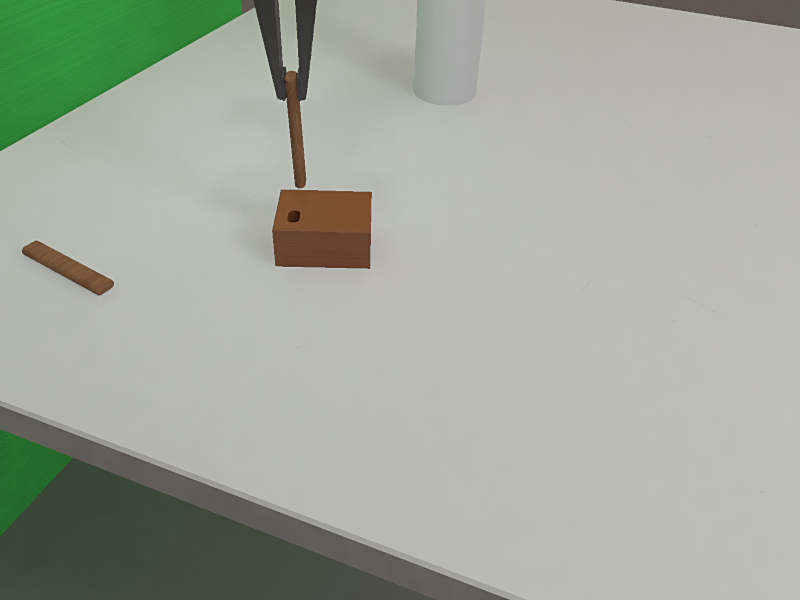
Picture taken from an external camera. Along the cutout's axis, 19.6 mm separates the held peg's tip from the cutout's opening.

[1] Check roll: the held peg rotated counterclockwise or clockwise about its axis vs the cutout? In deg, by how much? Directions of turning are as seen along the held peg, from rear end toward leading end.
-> Counterclockwise, 0.4 deg

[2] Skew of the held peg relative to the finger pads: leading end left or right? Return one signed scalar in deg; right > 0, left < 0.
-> 1.5

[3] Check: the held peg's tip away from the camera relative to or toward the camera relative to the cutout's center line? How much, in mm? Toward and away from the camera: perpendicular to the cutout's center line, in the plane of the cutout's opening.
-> Away, 12.0 mm

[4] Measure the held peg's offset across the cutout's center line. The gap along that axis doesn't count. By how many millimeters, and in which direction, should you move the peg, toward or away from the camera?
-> 12.0 mm toward the camera

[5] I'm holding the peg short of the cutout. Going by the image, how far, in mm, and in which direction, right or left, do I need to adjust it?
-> 6.2 mm, left

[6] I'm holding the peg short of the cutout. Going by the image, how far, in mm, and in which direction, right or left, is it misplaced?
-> 6.2 mm, right

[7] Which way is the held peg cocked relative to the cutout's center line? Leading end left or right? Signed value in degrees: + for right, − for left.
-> 1.7

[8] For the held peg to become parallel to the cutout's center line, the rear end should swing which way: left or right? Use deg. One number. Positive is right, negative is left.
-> 1.7
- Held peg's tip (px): (300, 183)
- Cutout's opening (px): (293, 216)
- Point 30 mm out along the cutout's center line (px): (291, 179)
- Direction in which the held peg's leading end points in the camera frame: [-0.02, 0.73, 0.68]
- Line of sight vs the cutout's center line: 56.7 deg
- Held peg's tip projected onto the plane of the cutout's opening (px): (302, 206)
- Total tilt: 2.5 deg
